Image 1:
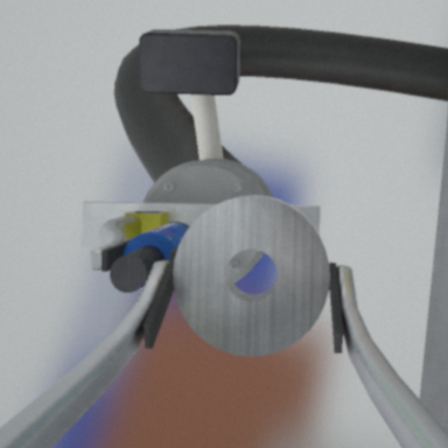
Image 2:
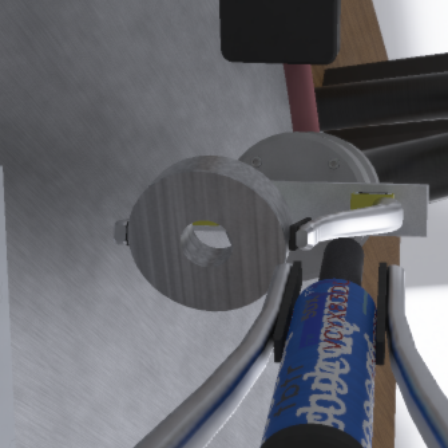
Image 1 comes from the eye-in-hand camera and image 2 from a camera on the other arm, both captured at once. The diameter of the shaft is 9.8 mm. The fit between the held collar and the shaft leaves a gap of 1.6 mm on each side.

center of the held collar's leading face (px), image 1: (254, 269)
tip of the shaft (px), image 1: (128, 274)
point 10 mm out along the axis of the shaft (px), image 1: (116, 280)
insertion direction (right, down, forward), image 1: [0.00, 0.09, 1.00]
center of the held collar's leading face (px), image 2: (206, 244)
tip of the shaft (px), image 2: (344, 254)
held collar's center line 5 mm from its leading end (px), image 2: (212, 234)
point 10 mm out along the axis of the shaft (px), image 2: (346, 234)
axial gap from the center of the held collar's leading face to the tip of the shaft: 1 mm
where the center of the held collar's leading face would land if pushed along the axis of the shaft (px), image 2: (206, 245)
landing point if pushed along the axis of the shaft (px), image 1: (254, 269)
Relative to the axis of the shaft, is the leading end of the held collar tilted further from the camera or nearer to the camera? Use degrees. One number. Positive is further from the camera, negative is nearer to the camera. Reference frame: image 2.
0.4
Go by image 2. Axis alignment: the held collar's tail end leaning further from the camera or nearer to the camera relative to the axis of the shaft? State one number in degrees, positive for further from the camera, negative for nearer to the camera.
-0.4
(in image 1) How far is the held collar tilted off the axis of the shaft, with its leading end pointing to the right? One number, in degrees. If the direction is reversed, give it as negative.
1.2
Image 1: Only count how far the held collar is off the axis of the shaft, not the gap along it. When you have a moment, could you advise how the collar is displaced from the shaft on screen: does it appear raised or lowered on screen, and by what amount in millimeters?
Raised, 1 mm
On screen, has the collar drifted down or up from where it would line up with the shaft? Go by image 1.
Up
